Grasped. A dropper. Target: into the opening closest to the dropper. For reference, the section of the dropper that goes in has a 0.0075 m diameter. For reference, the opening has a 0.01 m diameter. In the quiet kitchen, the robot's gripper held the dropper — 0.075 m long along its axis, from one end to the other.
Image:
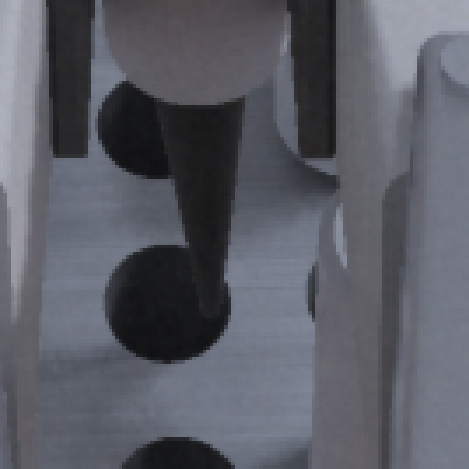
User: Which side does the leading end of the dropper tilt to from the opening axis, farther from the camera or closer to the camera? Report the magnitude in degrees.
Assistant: 0°
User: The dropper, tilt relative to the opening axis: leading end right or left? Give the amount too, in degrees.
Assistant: right, 1°
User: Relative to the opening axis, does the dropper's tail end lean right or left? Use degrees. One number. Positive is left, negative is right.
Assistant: +1
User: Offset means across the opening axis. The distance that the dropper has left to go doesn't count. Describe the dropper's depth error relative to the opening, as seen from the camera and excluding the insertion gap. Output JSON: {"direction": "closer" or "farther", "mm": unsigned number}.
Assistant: {"direction": "closer", "mm": 2.2}
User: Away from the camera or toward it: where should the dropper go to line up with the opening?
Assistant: Away from it
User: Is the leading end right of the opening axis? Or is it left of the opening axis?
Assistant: right
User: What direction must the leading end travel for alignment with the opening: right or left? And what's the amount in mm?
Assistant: left, 3.4 mm
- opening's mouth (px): (167, 302)
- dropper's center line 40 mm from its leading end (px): (196, 14)
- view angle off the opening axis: 28°
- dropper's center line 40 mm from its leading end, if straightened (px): (205, 12)
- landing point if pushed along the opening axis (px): (211, 329)
